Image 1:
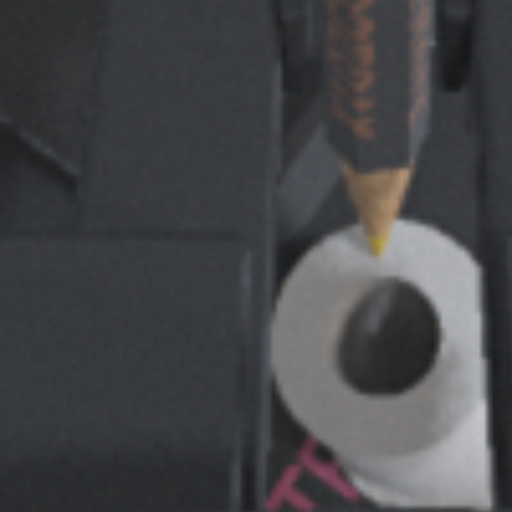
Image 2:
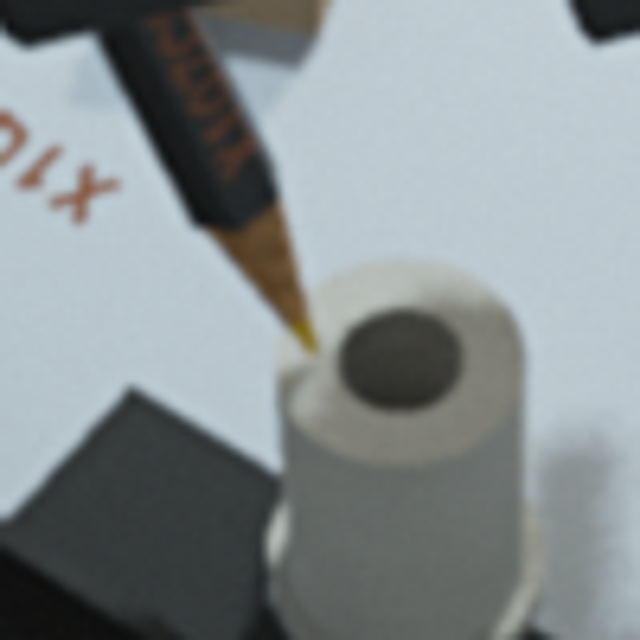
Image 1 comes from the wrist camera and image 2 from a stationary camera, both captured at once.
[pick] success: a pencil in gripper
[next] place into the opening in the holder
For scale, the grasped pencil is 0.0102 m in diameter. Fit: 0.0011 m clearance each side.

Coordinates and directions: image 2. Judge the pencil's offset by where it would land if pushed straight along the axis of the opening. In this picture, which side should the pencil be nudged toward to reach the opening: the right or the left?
It should be nudged toward the right.

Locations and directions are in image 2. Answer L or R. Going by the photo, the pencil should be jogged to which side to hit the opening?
R

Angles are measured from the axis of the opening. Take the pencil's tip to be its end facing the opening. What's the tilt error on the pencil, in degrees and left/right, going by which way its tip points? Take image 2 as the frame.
18° right

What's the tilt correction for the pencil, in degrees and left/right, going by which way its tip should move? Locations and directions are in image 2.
18° left

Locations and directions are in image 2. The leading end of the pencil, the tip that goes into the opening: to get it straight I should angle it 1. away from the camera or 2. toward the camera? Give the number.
1
